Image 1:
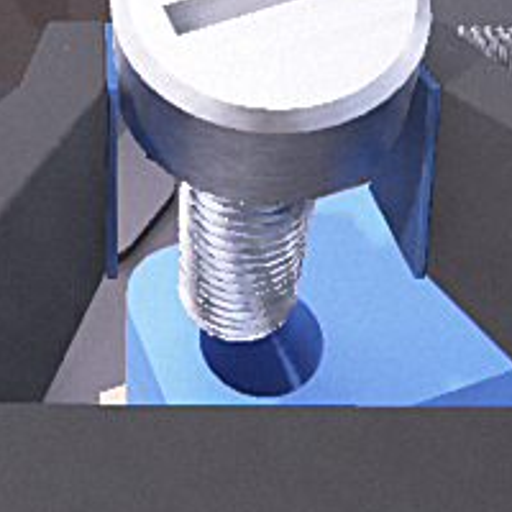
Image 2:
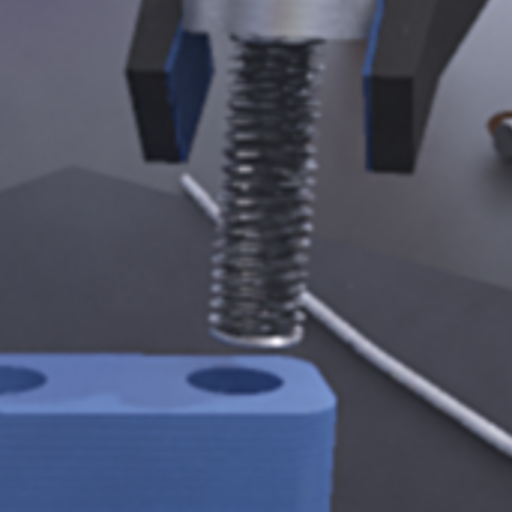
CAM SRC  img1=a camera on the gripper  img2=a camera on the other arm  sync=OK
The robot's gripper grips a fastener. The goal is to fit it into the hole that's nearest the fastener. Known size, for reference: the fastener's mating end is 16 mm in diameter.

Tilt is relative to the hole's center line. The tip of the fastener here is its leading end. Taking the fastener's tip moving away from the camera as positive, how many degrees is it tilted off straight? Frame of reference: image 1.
2°
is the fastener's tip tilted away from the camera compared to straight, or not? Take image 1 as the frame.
yes
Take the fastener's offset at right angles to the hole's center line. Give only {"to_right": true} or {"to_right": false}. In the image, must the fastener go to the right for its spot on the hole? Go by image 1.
{"to_right": true}
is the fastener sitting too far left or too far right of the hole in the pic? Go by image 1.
too far left
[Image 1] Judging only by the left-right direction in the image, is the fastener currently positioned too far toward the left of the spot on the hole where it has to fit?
Yes
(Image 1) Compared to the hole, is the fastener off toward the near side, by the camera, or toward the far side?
Toward the far side, 2.1 mm.
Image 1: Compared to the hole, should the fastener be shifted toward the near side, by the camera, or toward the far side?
Toward the near side, 2.1 mm.
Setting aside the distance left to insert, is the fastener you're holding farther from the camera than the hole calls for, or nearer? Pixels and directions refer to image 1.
Farther
